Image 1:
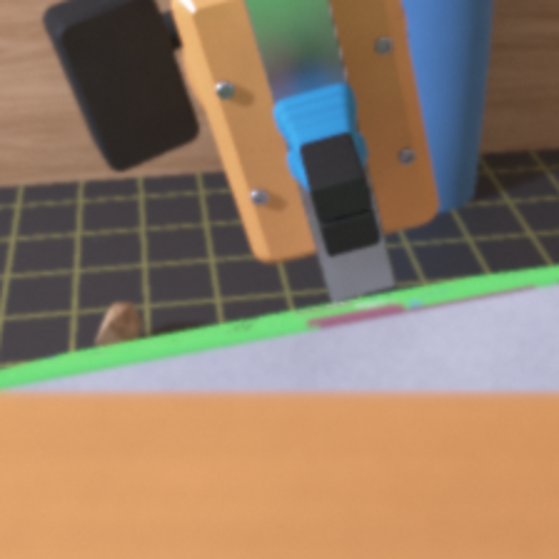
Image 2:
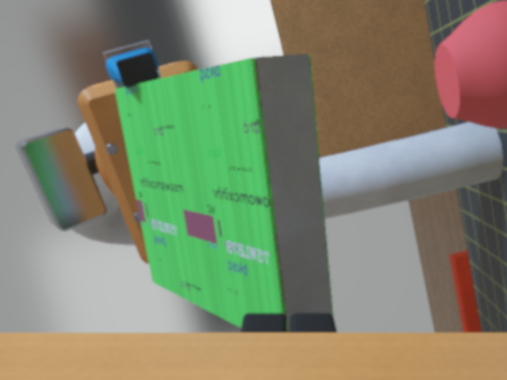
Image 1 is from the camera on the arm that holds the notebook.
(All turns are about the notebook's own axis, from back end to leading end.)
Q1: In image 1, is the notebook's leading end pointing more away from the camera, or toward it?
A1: away
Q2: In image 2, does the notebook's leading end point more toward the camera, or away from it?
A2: toward
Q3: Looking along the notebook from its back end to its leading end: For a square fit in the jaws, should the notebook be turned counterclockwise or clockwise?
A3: clockwise
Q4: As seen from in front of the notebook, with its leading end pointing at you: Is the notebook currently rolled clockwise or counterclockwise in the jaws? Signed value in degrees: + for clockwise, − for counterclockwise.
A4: 11
